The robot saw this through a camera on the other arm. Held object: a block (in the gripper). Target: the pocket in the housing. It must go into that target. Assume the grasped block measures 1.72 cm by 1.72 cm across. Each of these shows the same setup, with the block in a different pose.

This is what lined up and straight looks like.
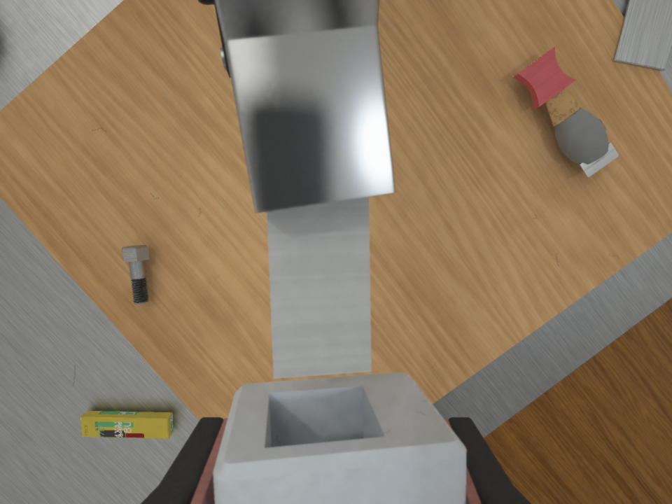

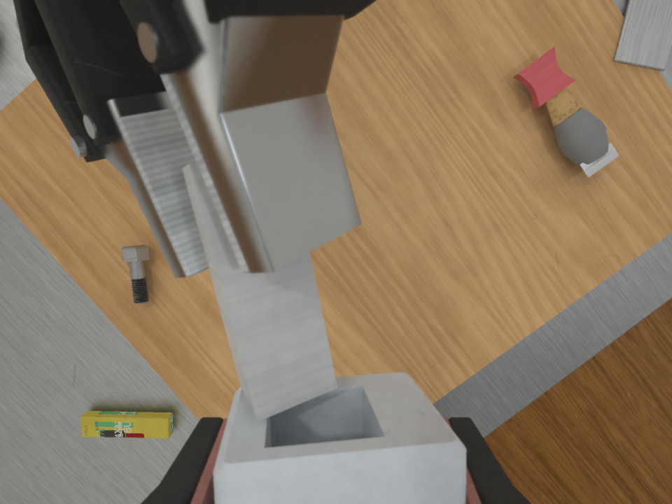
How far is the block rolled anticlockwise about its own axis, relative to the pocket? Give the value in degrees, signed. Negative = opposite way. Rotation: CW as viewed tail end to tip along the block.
16.7
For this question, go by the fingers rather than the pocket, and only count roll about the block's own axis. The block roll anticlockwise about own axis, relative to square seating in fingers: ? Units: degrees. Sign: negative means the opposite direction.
-19.9
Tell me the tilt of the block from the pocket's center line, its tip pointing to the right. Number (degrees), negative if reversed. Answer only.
9.8
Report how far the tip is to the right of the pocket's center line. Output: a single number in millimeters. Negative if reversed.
-7.0
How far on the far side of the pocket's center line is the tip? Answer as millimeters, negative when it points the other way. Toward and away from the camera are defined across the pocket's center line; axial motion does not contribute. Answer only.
8.5
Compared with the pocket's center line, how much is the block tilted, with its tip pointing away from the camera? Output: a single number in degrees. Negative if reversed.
6.8
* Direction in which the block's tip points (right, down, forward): [0.18, 0.96, 0.23]

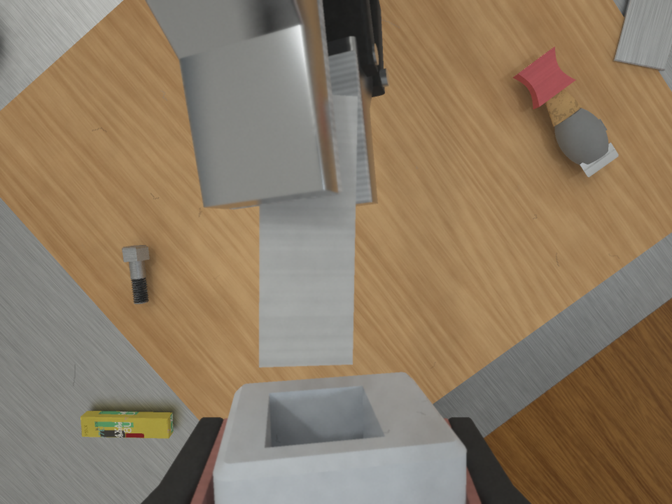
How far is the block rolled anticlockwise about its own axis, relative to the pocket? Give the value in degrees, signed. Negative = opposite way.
0.2
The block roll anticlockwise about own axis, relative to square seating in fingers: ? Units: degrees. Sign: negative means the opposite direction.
24.4
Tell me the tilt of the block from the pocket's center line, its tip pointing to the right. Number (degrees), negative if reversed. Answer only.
-2.3
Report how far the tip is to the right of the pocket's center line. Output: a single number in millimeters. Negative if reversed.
-2.9
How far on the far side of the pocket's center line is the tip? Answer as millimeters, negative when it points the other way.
3.9
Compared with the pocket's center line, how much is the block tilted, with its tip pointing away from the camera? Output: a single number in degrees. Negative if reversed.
-1.6
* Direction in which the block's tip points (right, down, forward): [-0.02, 1.00, 0.07]

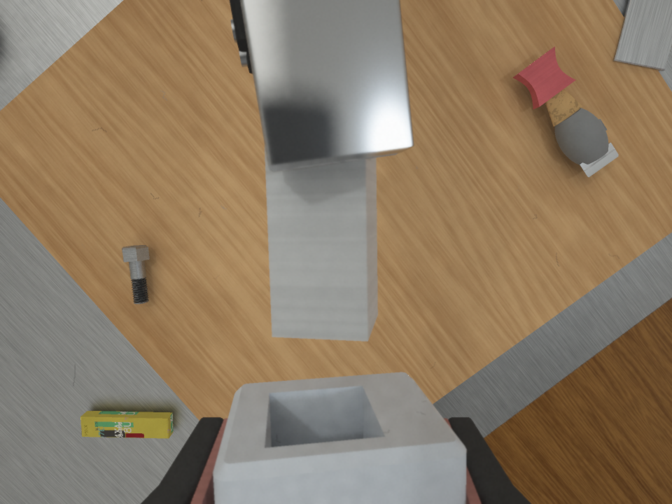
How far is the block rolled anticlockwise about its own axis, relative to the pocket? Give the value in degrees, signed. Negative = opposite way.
-18.8
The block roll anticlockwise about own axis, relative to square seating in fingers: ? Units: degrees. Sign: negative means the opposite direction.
-18.8
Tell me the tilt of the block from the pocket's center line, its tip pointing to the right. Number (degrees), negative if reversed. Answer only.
-0.1
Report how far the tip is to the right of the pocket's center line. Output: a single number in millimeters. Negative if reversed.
2.2
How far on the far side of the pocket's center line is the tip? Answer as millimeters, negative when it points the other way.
0.2
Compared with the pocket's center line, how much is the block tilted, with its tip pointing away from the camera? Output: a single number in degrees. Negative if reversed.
0.2
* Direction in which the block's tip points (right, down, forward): [0.02, 0.99, 0.11]

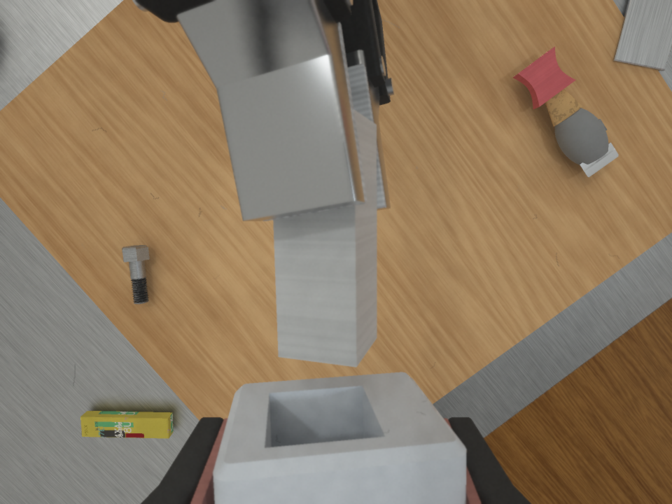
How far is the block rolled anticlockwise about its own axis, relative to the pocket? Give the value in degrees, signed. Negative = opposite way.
-26.6
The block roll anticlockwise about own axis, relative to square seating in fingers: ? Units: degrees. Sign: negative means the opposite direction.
-2.8
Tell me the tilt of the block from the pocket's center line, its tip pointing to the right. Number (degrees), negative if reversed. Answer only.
-0.3
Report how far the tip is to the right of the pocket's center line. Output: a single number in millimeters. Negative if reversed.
2.5
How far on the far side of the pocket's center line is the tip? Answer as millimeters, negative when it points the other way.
11.1
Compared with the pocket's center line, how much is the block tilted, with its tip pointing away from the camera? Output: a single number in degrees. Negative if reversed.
2.2
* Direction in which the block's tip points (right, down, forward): [0.02, 0.99, 0.14]

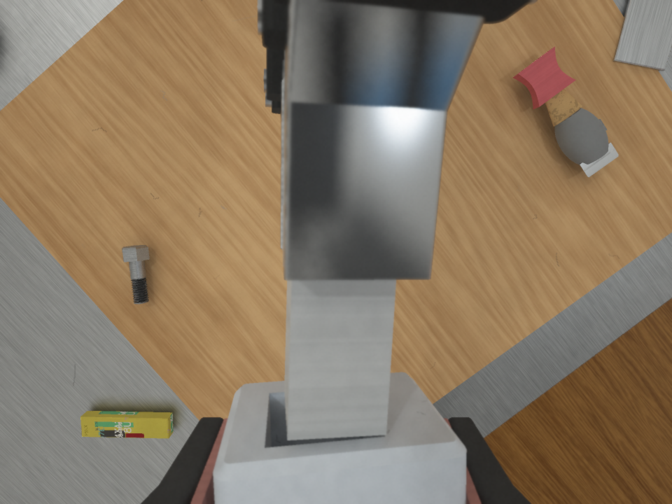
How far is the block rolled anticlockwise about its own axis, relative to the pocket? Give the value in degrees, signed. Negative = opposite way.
1.7
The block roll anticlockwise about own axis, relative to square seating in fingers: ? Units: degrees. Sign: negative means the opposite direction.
0.2
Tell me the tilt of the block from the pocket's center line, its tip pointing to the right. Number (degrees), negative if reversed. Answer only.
-3.6
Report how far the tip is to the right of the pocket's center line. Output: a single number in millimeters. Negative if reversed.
2.0
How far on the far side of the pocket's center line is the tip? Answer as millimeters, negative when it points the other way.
-2.5
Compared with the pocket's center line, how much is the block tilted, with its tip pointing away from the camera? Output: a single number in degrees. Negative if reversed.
2.6
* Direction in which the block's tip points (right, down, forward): [-0.04, 0.99, 0.14]

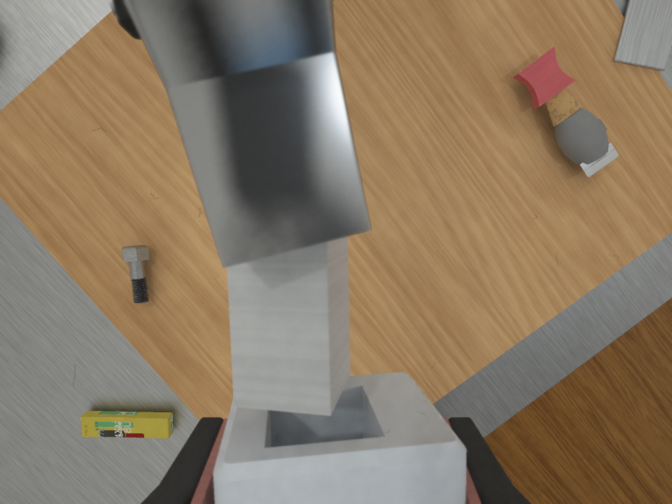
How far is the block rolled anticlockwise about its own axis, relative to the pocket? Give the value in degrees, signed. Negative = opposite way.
-20.0
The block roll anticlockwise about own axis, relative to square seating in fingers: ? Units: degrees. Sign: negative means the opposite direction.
-20.2
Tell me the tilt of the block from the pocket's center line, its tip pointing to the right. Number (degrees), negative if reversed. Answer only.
-0.1
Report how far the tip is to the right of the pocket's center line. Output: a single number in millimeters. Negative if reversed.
-4.4
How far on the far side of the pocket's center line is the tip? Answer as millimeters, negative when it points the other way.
-3.2
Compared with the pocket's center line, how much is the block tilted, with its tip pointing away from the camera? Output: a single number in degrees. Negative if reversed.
0.0
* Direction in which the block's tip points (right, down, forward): [0.02, 0.99, 0.10]

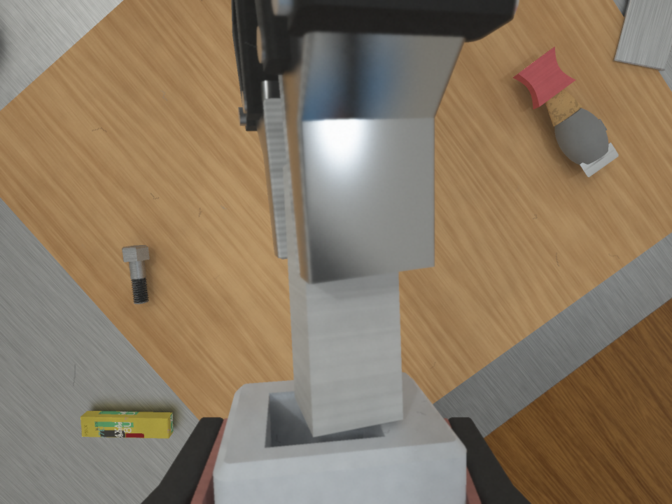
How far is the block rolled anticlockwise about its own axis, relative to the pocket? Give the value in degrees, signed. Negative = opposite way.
9.5
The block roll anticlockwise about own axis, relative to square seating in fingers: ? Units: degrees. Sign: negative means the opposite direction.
0.1
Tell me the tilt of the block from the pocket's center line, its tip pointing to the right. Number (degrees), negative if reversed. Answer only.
1.1
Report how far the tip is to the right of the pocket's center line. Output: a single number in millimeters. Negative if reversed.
4.9
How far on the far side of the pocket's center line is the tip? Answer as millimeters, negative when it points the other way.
0.6
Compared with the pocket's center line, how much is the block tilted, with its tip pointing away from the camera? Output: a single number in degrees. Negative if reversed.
-1.7
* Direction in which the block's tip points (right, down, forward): [0.04, 1.00, 0.07]
